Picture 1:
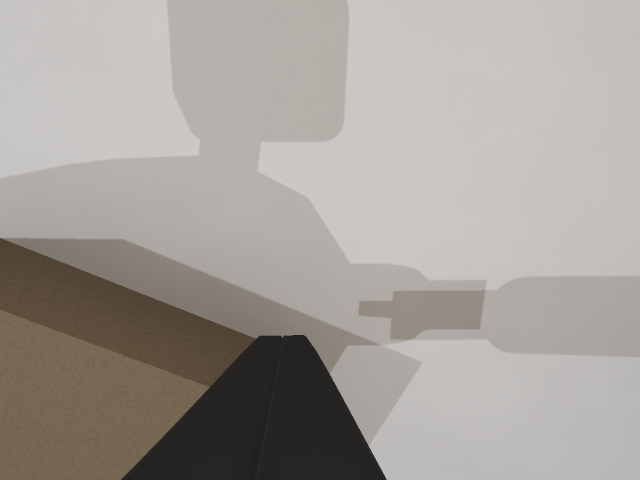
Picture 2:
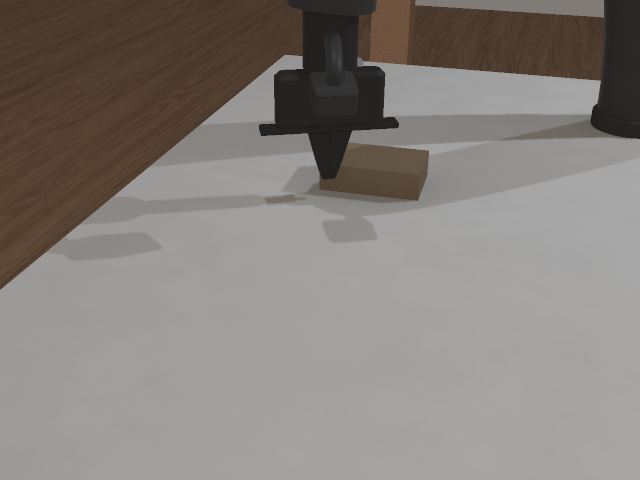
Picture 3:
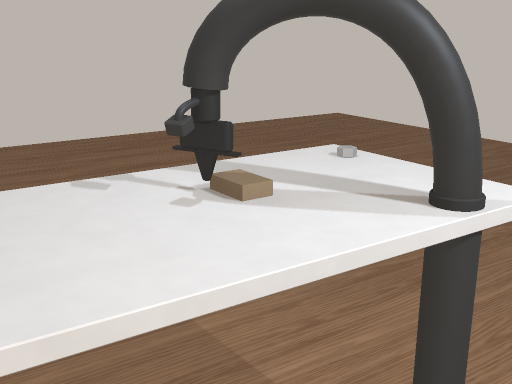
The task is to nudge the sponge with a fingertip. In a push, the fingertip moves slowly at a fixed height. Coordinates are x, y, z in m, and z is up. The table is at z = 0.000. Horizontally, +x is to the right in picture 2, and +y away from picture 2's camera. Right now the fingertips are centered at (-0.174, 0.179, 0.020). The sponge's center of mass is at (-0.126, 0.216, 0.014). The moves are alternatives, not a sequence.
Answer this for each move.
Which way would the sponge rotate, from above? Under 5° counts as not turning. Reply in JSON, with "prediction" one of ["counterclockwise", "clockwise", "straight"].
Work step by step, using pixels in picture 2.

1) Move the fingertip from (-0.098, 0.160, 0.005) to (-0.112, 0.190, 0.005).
Center of mass: (375, 169)
Path: (407, 201) to (390, 188)
Looking along the push, its line passes 0.002 m right of the center of mass.
The fingertip meets that side 40° from head-on, so it slides along it, and the force ends up right of the center of mass.
That turns it counterclockwise.
Answer: {"prediction": "counterclockwise"}

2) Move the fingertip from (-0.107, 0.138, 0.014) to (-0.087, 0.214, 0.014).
Center of mass: (375, 169)
Path: (401, 202) to (414, 170)
Looking along the push, its line passes 0.039 m right of the center of mass.
Pushing on the right turns it counterclockwise.
Answer: {"prediction": "counterclockwise"}

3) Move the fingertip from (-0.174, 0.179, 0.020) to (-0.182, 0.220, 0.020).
Center of mass: (375, 169)
Path: (328, 178) to (320, 162)
Looking along the push, its line passes 0.054 m left of the center of mass.
Pushing on the left turns it clockwise.
Answer: {"prediction": "clockwise"}

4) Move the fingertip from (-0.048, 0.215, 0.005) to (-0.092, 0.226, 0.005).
Center of mass: (375, 169)
Path: (451, 179) to (406, 174)
Looking along the push, its line passes 0.019 m right of the center of mass.
Pushing on the right turns it counterclockwise.
Answer: {"prediction": "counterclockwise"}

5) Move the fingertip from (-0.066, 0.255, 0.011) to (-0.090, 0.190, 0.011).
Center of mass: (375, 169)
Path: (429, 158) to (412, 183)
Looking along the push, its line passes 0.042 m left of the center of mass.
Pushing on the left turns it clockwise.
Answer: {"prediction": "clockwise"}

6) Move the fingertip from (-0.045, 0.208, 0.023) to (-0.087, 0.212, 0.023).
Center of mass: (375, 169)
Path: (456, 164) to (414, 163)
The line of the push goes through the center of mass.
That leaves almost no lever to turn it.
Answer: {"prediction": "straight"}
